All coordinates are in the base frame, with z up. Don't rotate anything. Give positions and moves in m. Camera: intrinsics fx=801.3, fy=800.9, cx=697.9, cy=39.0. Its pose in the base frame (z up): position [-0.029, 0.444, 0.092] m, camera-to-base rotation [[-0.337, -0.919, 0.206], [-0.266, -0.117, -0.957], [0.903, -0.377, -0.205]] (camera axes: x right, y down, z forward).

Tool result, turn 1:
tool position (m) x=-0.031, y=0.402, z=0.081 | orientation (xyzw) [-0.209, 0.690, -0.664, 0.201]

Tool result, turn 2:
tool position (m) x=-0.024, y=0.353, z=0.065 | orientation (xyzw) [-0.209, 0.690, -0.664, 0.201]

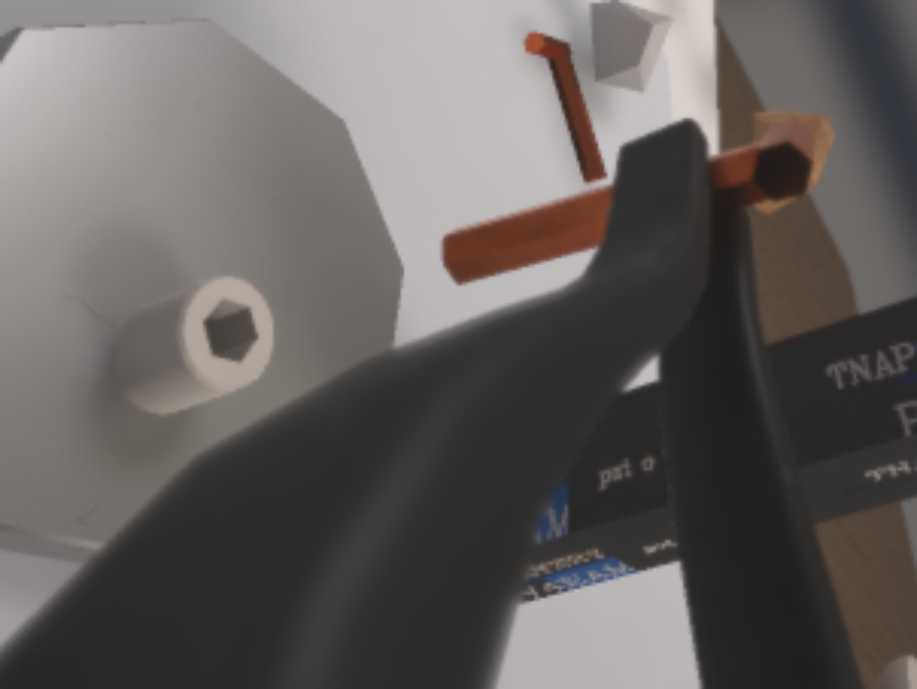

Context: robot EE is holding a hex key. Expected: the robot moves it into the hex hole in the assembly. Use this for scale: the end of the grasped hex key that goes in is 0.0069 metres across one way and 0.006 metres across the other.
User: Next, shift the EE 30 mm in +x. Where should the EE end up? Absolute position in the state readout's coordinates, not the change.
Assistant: x=0.006, y=0.353, z=0.065
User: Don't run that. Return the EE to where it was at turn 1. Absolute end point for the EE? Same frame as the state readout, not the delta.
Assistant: x=-0.031, y=0.402, z=0.081
